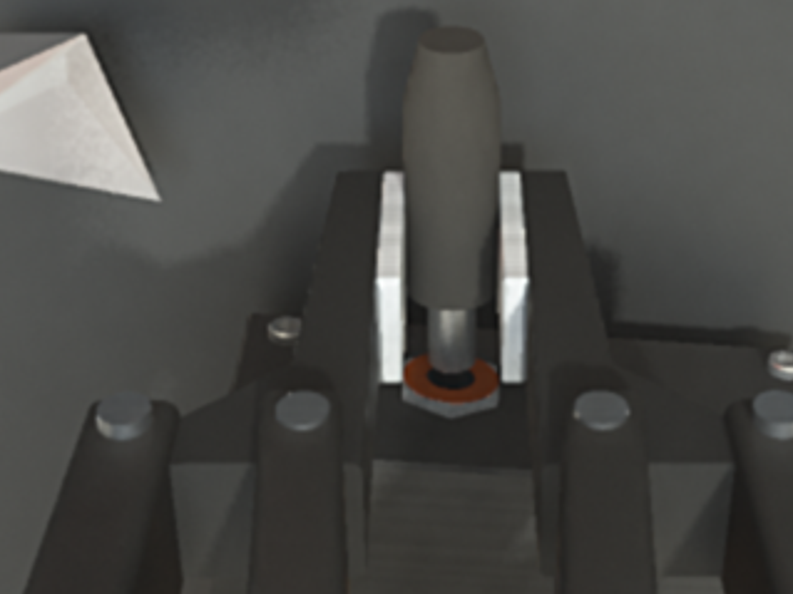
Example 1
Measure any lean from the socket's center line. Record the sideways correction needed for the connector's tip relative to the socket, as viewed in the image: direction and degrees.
Left, 4°

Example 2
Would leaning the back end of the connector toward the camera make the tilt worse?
Yes

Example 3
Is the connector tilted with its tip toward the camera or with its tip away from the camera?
It's tilted 6° with its tip away from the camera.

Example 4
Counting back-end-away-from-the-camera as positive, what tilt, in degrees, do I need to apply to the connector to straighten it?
6 degrees
